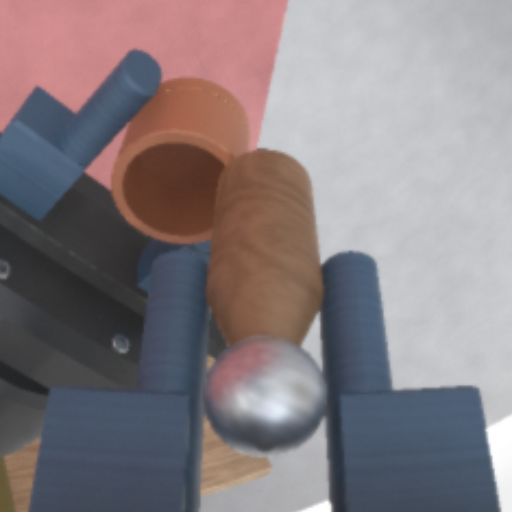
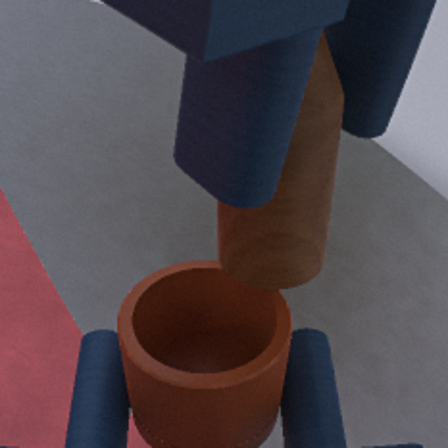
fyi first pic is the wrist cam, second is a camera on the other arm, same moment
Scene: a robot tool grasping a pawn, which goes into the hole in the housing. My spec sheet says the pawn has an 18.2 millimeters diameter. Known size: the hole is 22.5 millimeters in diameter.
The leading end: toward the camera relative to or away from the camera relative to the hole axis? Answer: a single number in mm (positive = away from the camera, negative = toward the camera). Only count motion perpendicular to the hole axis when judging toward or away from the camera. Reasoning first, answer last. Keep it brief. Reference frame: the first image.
The first image: leading end at x=264, y=189, hole at x=178, y=191
The second image: leading end at x=271, y=255, hole at x=204, y=316
Let g be the gap along the axis, d the offset away from the first image's camera, and s the offset to the right in the first image
s ≈ 16.6 mm
In the first image it looks -3.5 mm out along the axis: 0.58 g + 0.81 d - 0.09 s = -3.5
In the second image it looks 10.1 mm out along the axis: 0.68 g - 0.59 d + 0.43 s = 10.1
Solving: g = 1.4 mm, d = -3.5 mm
=> -3.5

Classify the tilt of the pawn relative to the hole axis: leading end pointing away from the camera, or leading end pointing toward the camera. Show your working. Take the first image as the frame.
If it were straight, the pawn would be seen about 35° from end-on
It's seen about 33° from end-on
Its back end leans 35 - 33 = 2° toward the camera, so its leading end points away from the camera
=> Away
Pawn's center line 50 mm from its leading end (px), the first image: x=264, y=397
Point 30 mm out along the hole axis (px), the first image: x=158, y=299
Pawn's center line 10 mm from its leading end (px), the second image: x=274, y=207
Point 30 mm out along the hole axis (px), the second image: x=203, y=145
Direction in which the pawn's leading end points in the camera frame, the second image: [0.03, 0.79, 0.62]
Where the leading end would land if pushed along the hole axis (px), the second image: x=270, y=261
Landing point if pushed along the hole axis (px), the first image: x=264, y=185
